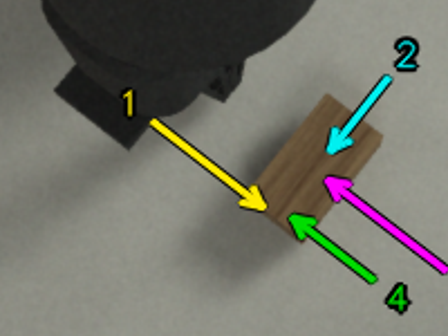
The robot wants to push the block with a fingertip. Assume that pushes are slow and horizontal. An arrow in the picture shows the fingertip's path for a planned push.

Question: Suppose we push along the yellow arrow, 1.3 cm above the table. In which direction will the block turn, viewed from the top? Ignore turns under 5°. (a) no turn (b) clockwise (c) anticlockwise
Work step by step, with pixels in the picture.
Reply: The push goes from (153, 122) to (262, 206).
In the picture, it goes mostly right.
The center of mass is at (314, 169).
The push's line passes below the center of mass.
Pushing right, below the center of mass, turns it counterclockwise.
Answer: c
